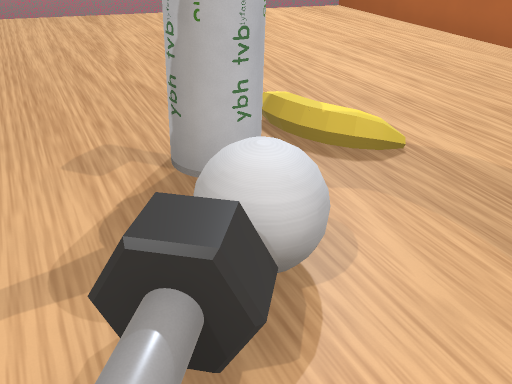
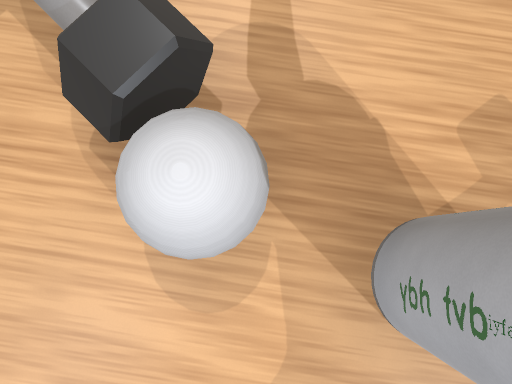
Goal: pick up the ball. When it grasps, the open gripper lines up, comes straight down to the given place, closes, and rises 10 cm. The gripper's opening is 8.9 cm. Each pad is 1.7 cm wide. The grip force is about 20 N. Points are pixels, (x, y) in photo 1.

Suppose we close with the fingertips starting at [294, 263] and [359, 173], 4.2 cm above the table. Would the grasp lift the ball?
No
